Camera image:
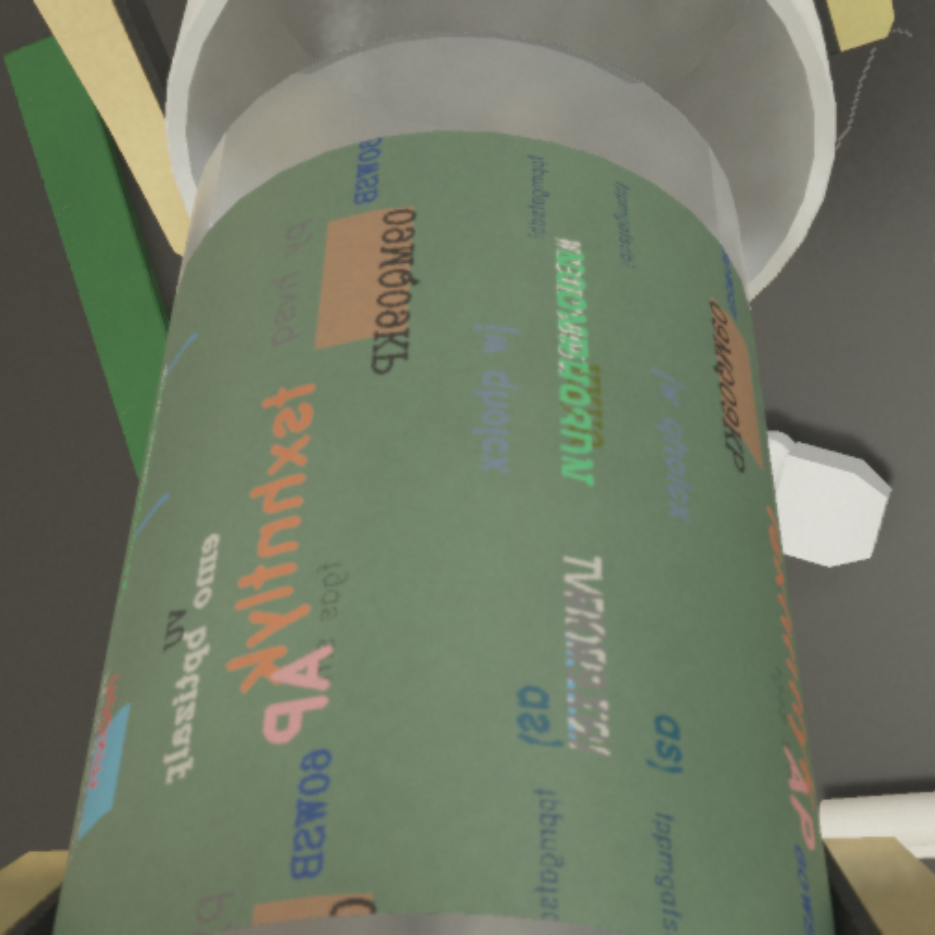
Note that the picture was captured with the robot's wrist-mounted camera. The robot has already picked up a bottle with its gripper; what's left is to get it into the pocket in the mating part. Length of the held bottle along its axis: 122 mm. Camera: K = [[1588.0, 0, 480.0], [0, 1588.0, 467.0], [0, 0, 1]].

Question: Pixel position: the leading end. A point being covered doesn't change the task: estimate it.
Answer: [465, 248]
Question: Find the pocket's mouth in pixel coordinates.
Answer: [498, 166]
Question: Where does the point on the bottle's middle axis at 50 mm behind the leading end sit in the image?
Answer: [454, 640]
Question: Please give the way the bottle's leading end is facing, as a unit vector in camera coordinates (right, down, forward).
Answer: [0.01, -0.77, 0.64]
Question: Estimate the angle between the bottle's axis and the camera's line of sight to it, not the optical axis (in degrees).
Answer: 43 deg
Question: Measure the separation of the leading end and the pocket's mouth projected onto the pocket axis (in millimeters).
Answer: 6.2 mm
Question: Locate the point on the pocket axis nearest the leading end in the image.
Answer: [497, 205]
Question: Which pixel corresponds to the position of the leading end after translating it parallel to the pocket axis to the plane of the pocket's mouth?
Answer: [467, 210]
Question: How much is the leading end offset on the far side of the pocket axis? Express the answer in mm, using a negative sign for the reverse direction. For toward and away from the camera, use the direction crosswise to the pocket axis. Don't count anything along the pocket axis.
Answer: 6.3
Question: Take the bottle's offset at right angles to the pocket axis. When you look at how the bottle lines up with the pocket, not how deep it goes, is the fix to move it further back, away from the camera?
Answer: No
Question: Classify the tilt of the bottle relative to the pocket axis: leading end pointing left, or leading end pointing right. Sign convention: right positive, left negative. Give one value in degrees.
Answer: -1
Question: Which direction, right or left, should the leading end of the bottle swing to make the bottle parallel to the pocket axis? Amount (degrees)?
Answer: right, 1 deg
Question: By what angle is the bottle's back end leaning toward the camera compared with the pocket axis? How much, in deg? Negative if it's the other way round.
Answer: 0
